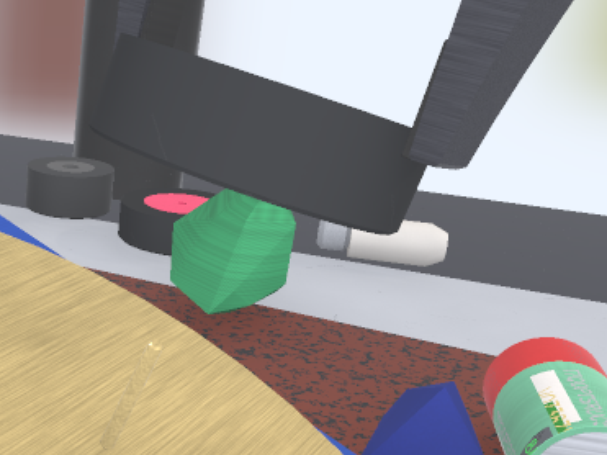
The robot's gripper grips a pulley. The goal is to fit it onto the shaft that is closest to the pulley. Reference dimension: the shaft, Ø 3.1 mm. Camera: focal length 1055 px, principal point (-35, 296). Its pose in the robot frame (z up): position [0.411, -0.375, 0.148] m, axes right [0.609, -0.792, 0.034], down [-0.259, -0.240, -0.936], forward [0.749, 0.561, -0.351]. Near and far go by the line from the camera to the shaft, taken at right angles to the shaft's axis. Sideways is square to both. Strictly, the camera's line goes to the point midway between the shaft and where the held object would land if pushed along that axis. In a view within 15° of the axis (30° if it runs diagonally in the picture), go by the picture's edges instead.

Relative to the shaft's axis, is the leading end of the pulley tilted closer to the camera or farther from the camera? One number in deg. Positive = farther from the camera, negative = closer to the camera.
-16

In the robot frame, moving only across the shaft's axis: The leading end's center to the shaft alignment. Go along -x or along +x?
-x

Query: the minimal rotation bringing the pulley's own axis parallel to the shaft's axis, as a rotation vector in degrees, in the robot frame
[9, -13, -4]

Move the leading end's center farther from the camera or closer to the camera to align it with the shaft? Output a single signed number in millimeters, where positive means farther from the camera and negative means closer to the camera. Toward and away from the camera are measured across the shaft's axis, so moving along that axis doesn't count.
-1.7

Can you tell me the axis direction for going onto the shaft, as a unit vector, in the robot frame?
[0.00, 0.33, -0.94]
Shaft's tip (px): (156, 343)
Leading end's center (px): (237, 178)
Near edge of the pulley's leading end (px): (227, 189)
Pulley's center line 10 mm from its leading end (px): (258, 125)
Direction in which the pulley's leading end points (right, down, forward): [-0.31, 0.92, 0.26]
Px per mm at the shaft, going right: 5.1
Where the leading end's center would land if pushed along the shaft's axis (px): (157, 339)
